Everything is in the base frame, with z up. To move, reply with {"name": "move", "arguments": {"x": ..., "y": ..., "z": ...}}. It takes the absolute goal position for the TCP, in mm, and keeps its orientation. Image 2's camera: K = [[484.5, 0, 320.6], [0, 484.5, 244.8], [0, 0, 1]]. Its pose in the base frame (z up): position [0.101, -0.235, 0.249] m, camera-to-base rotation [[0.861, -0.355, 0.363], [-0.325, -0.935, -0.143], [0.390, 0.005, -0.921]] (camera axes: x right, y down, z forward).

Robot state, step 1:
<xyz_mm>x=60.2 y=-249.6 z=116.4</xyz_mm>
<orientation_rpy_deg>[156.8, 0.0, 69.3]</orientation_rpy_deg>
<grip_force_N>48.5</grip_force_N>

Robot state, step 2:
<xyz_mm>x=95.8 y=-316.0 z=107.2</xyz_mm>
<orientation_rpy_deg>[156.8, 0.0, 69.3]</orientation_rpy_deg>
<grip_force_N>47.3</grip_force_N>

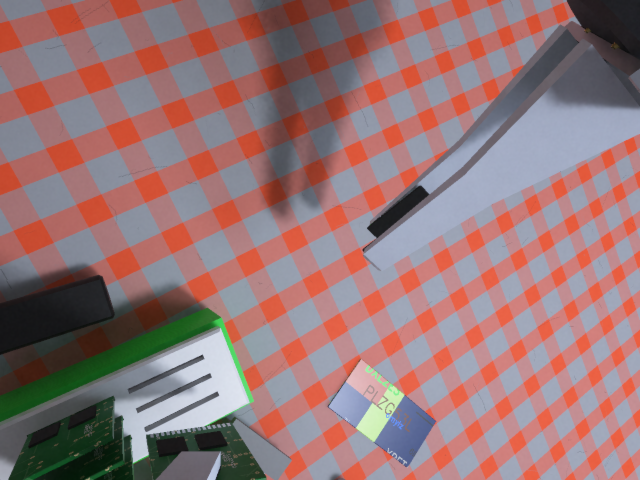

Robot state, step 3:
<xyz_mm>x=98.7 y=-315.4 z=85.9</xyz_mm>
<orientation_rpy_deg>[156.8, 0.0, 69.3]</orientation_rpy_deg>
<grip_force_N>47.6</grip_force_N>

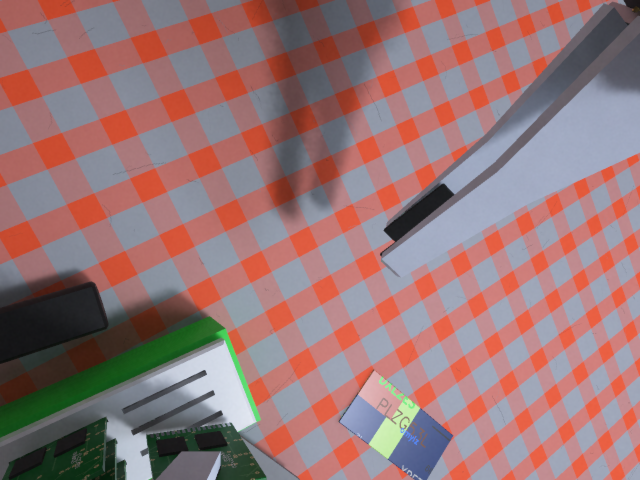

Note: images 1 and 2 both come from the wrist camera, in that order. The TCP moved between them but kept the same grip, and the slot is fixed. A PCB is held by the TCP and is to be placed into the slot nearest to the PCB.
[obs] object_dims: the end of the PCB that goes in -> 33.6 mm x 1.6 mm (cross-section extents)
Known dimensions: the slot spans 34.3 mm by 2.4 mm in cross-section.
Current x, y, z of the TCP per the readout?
x=98.7 y=-315.4 z=85.9
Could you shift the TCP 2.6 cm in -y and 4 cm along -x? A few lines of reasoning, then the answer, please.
Now at x=98.7 y=-315.4 z=85.9
Move by x=-40.0 y=-26.0 z=0.0
x: 98.7 - 40.0 = 58.7
y: -315.4 - 26.0 = -341.4
z: 85.9 + 0.0 = 85.9
Answer: {"name": "move", "arguments": {"x": 58.7, "y": -341.4, "z": 85.9}}
